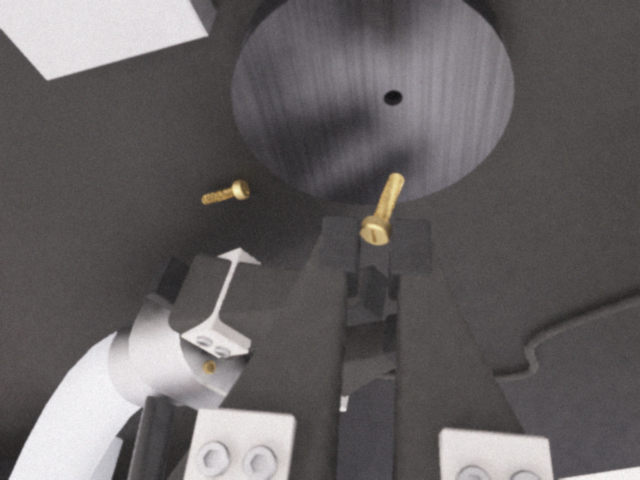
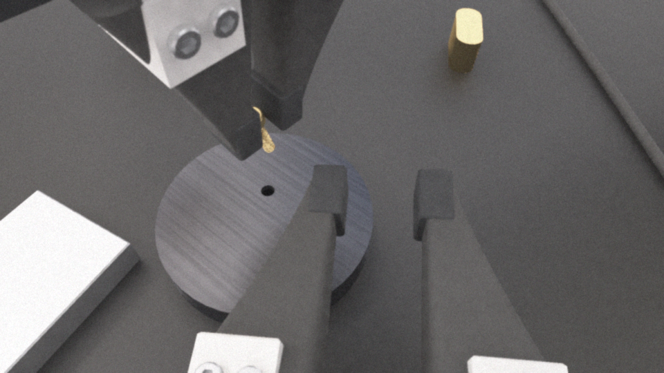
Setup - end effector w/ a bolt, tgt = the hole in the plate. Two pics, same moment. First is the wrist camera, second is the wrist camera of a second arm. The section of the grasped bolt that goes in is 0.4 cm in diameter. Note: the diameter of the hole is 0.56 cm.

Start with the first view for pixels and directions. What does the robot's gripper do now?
Tilt the bolt's tail end 17° right, pivoting on its tip. Shift the bolt 0.6 mm left and 4.0 mm towards the camera. Then push it straight in.
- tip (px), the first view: (396, 178)
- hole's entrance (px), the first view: (393, 98)
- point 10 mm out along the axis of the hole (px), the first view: (393, 121)
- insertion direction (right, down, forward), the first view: [0.08, -0.81, 0.58]
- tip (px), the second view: (269, 147)
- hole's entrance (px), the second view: (267, 190)
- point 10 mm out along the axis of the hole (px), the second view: (265, 175)
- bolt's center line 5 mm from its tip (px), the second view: (265, 140)
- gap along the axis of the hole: 28.1 mm
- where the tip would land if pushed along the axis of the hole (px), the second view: (276, 194)
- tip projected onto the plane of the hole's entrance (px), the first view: (395, 109)
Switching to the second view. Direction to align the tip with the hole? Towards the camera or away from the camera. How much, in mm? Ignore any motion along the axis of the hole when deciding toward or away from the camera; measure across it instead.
away, 2.7 mm
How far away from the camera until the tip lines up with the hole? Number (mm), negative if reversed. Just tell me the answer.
2.7
